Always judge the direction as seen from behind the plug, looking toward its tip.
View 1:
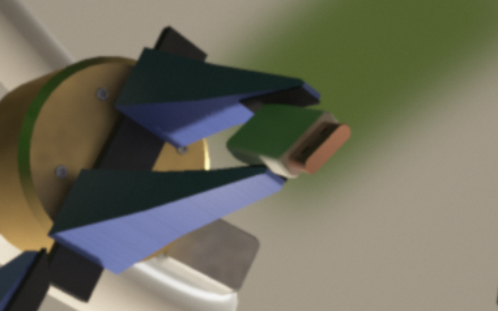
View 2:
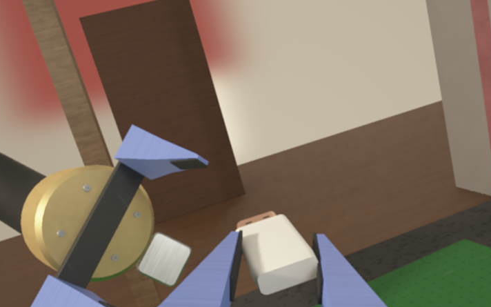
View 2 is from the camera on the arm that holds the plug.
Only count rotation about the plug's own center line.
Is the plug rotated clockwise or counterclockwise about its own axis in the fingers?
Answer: Counterclockwise
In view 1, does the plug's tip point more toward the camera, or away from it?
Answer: Toward
